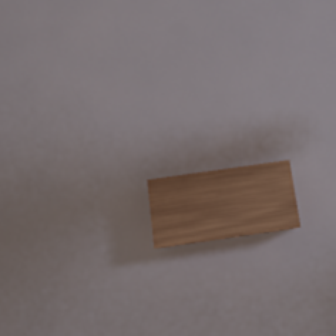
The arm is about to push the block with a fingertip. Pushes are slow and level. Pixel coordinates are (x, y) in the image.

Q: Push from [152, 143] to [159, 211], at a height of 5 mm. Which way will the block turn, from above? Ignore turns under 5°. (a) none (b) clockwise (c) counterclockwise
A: c
